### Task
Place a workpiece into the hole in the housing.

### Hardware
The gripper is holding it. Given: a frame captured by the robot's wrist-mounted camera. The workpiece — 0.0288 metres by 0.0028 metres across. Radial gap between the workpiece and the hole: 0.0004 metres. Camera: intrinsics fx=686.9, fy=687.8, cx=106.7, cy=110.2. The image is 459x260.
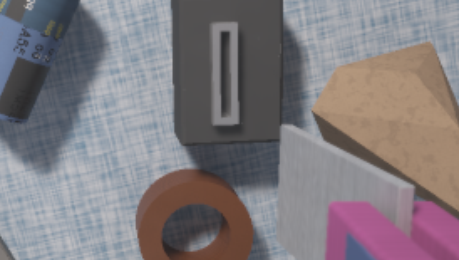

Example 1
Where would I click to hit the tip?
[283, 182]
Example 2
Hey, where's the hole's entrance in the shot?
[225, 74]
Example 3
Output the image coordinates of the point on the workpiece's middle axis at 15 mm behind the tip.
[308, 201]
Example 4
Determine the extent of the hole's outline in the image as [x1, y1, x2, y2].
[220, 30, 231, 117]
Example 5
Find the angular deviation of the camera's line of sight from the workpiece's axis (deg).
27°
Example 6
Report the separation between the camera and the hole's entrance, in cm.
23.6 cm
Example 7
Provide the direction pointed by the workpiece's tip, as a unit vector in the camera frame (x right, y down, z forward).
[-0.12, -0.17, 0.98]
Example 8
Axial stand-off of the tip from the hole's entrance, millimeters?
Can't tell exactly from nearly end-on: roughly 63 to 88 mm. A side view would help.
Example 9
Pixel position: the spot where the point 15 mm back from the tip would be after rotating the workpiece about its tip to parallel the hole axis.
[302, 202]
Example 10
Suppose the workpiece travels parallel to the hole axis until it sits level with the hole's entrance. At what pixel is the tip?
[227, 124]
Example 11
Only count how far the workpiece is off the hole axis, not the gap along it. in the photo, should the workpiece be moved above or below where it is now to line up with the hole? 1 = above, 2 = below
1
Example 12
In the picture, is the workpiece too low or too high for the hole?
It's too low in the picture.
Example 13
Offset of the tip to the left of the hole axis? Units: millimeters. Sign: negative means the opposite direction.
-1.1
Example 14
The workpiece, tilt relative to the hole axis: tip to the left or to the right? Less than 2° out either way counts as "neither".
Left
